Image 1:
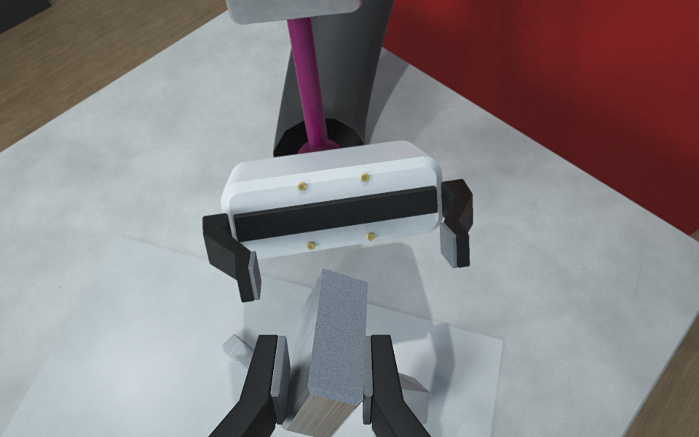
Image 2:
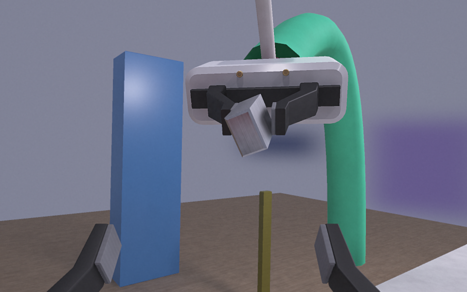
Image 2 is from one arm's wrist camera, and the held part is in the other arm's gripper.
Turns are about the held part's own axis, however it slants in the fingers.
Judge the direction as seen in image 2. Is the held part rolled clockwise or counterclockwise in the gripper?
Counterclockwise
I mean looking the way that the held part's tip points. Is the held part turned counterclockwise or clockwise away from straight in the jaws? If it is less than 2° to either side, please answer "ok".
Clockwise
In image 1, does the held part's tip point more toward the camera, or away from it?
Away
